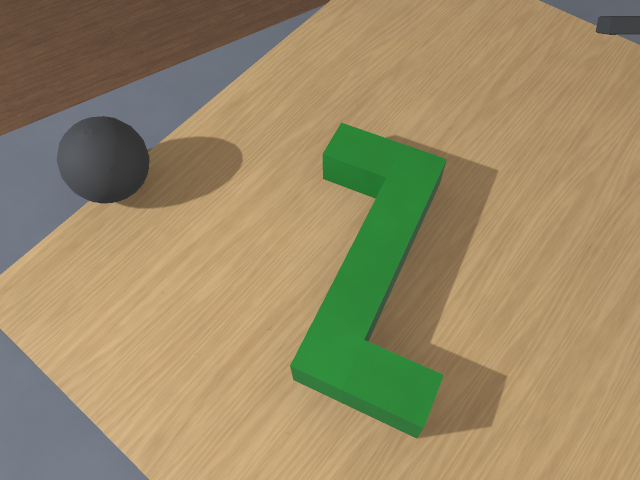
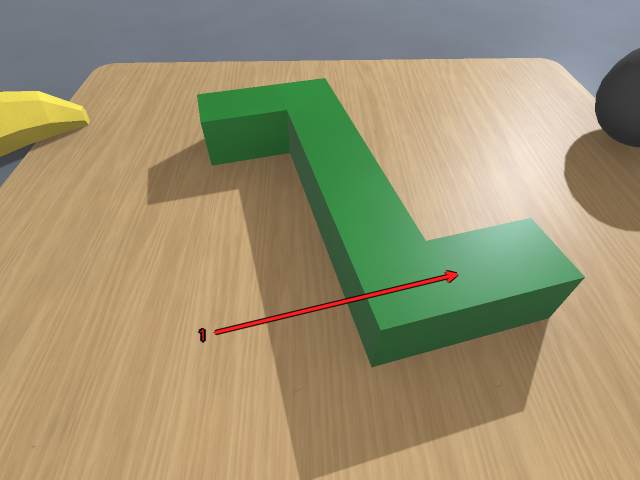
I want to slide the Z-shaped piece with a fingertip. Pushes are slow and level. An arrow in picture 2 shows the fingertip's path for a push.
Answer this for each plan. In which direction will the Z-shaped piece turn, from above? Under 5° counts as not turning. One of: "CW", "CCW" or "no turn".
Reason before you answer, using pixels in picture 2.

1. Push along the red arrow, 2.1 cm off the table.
Center of mass: (342, 187)
Path: (215, 332) to (455, 274)
Looking along the push, its line passes 6.5 cm right of the center of mass.
Pushing on the right turns it counterclockwise.
Answer: CCW
